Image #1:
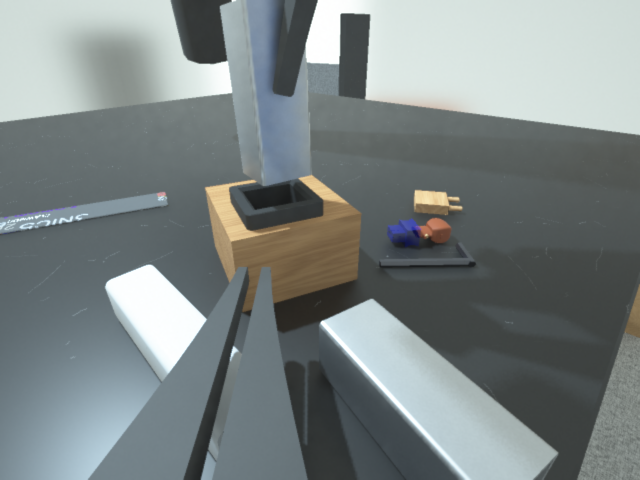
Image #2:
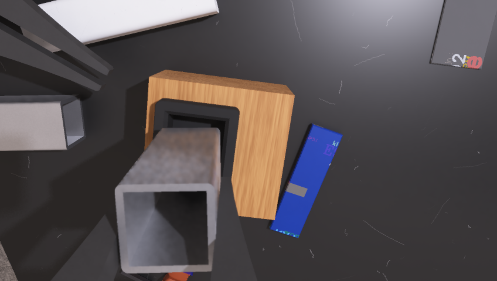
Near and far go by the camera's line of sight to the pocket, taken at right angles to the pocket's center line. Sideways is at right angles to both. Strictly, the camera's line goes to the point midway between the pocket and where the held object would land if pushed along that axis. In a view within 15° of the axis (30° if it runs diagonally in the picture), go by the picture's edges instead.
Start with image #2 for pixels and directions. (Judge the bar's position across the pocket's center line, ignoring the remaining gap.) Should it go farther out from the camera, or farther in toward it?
Farther in toward the camera, 2.3 mm.
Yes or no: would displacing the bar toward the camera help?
Yes
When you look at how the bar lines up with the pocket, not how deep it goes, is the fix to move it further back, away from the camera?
No
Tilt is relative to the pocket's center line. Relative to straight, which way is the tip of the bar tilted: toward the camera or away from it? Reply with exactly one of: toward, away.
away
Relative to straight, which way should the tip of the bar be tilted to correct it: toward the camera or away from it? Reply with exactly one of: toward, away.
toward
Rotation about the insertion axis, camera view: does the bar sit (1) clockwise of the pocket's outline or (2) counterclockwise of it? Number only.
2
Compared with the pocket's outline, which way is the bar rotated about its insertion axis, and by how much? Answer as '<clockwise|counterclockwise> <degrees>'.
counterclockwise 7
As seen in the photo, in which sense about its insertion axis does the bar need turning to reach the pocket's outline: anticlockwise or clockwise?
clockwise
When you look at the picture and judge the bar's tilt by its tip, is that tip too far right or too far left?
The tip is too far left.
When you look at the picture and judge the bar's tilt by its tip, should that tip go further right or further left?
The tip should go further right.
